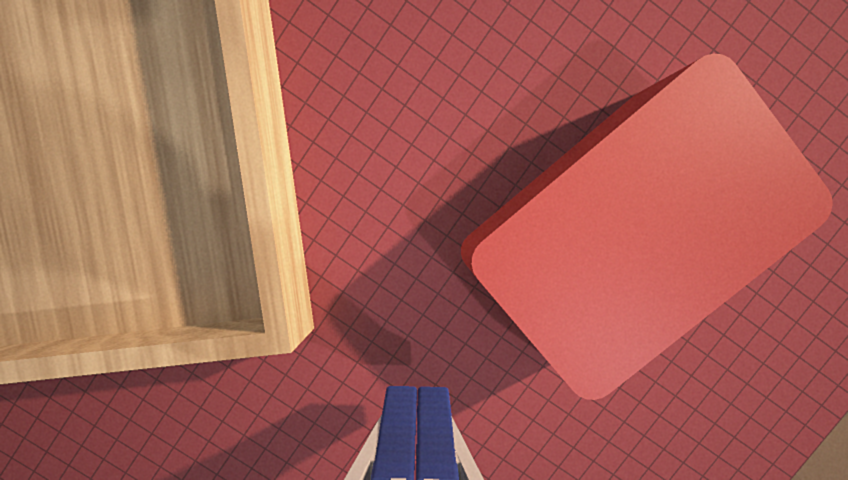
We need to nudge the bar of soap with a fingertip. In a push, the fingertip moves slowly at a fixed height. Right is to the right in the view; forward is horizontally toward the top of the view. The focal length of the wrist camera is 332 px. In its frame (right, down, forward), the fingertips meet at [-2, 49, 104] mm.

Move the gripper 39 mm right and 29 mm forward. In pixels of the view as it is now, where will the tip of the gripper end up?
[543, 306]

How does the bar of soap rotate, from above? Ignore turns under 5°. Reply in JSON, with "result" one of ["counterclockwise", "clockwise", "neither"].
{"result": "neither"}

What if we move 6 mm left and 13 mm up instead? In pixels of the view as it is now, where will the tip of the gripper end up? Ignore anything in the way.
[395, 424]
